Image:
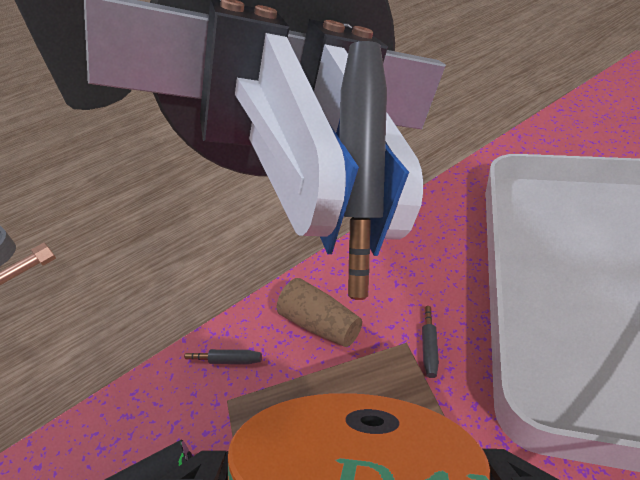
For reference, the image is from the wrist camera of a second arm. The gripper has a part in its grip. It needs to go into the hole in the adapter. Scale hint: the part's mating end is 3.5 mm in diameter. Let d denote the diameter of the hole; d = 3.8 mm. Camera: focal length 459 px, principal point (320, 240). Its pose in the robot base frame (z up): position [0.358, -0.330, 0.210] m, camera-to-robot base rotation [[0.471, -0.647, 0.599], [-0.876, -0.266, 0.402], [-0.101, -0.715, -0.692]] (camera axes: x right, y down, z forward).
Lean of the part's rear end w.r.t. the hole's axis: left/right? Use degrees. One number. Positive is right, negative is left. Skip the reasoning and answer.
0
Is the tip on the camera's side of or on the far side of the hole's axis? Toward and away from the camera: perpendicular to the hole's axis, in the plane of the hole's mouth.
far side
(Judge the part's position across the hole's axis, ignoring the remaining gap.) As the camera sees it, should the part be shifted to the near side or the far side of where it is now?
the near side
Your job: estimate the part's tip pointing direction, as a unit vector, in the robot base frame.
[-0.59, -0.21, -0.78]
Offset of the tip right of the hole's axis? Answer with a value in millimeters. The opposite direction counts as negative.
-2.9
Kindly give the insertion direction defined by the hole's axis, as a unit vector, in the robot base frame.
[-0.62, -0.22, -0.76]
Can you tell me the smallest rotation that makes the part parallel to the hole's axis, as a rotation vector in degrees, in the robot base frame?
[-1, 2, 0]
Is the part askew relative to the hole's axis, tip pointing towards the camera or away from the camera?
away
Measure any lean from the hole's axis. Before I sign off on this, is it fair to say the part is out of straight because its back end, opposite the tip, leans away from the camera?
No
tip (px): (358, 298)
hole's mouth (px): (372, 421)
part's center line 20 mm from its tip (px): (361, 180)
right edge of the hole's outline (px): (384, 421)
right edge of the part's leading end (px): (365, 298)
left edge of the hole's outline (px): (360, 420)
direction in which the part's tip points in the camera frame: [-0.02, 0.99, 0.10]
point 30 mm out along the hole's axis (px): (378, 231)
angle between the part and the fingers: 60°
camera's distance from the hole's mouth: 7.9 cm
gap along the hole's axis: 18.3 mm
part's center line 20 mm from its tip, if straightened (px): (361, 180)
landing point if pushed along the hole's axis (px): (355, 403)
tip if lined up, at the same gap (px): (375, 306)
